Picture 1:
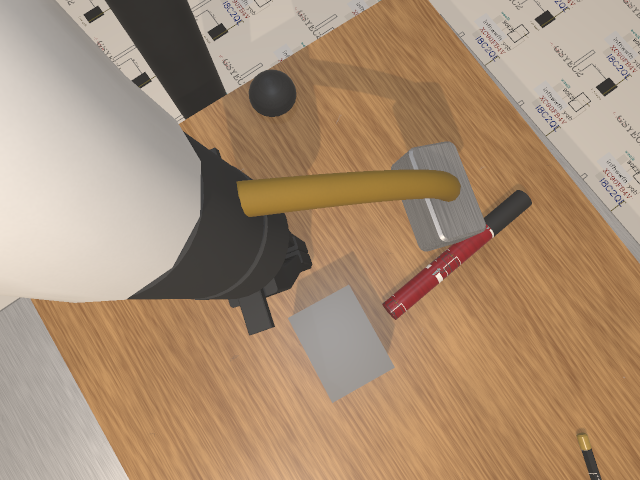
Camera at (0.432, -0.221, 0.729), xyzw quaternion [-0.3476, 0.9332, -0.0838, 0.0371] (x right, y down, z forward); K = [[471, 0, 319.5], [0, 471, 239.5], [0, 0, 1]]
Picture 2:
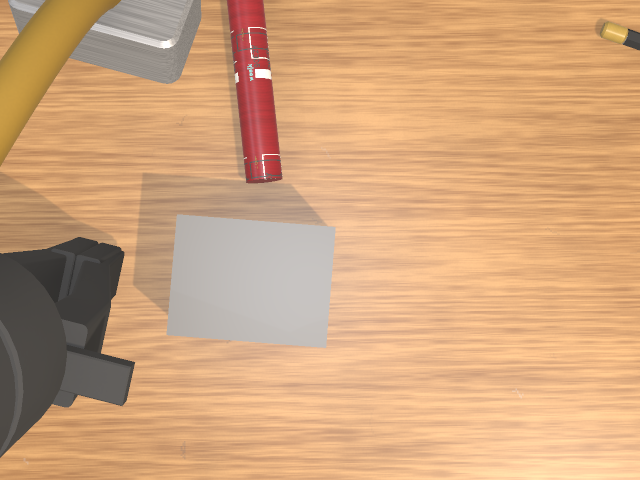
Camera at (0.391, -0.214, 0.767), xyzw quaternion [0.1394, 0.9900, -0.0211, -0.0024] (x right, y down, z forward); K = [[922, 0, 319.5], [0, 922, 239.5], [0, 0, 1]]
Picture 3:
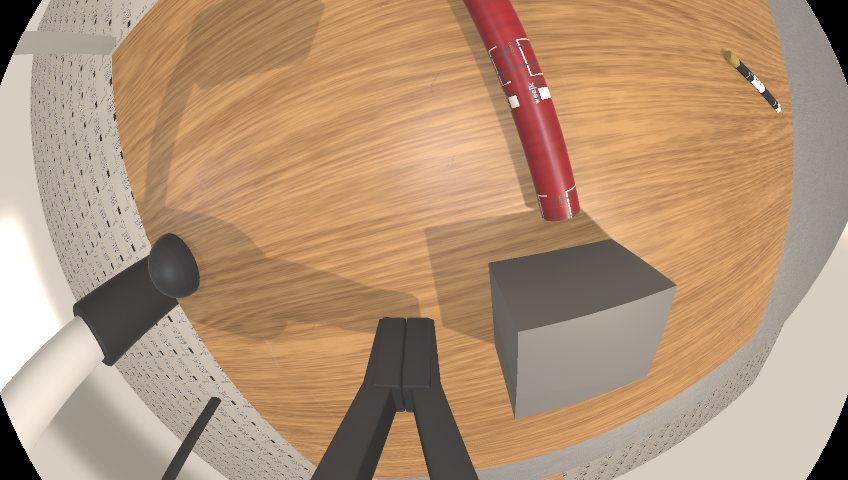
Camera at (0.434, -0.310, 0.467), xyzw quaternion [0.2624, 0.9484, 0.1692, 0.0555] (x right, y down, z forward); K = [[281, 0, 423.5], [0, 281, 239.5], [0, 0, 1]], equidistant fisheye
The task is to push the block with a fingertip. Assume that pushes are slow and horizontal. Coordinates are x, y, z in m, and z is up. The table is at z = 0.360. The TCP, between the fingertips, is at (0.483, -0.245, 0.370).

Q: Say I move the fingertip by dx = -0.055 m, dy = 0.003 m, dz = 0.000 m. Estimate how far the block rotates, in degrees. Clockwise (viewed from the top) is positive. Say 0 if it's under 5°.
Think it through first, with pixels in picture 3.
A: The push goes from (407, 334) to (524, 283).
In picture 3, it goes mostly right.
The center of mass is at (574, 323). Projected to the push's height, it's at (562, 306).
The push's line passes above the center of mass.
Pushing right, above the center of mass, turns it clockwise.
Answer: 9

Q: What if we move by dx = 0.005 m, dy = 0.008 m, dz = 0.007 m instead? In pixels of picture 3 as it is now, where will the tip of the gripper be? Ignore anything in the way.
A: (406, 361)

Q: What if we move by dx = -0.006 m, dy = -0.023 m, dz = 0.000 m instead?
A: (388, 290)

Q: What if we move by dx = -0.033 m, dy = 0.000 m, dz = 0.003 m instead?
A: (475, 306)

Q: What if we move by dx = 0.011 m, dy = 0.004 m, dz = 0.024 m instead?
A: (387, 388)
